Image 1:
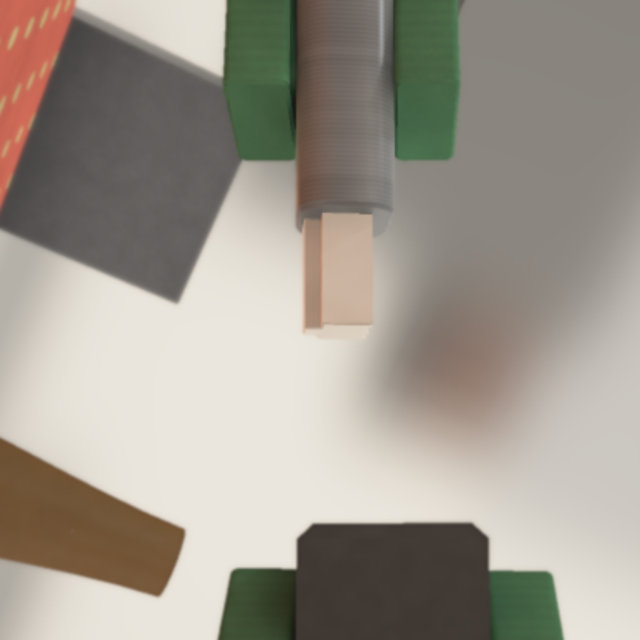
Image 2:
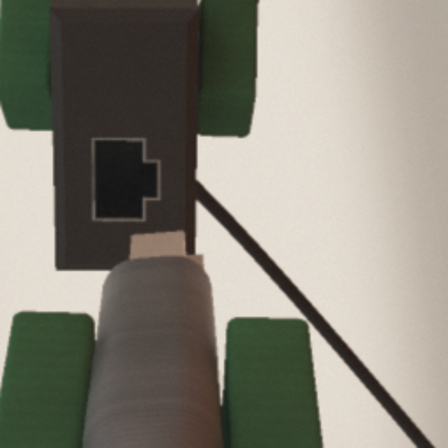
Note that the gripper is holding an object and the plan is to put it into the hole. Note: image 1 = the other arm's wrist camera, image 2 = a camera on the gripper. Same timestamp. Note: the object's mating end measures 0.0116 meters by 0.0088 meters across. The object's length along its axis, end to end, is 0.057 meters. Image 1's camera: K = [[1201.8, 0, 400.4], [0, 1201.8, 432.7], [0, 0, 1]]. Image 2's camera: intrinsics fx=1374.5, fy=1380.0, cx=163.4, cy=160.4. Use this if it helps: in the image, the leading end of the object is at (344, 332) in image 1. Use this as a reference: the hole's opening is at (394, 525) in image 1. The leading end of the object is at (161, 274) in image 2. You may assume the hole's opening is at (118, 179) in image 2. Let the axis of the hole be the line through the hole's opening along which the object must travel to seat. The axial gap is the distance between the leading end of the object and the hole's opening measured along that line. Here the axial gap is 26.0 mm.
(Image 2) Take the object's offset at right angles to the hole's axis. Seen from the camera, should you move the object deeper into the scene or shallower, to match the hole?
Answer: Shallower
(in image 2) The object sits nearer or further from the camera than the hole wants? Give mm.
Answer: Further, 3.3 mm.
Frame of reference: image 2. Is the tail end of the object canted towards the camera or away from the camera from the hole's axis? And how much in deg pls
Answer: 0°
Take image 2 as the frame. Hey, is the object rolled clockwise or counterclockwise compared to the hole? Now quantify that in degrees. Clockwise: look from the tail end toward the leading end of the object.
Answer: 6° counterclockwise
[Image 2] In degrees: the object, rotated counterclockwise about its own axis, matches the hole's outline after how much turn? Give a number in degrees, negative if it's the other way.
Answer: -6
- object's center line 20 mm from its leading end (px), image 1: (343, 187)
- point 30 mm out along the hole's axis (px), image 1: (393, 297)
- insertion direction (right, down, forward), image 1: [0.01, 1.00, -0.09]
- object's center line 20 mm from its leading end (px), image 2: (160, 343)
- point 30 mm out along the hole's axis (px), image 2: (109, 259)
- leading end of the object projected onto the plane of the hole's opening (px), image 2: (163, 204)
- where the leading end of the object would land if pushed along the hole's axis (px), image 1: (344, 526)
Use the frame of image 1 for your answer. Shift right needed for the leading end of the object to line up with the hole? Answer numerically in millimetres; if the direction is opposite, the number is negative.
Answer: 6.6
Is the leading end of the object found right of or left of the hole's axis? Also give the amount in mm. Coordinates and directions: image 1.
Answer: 6.6 mm left
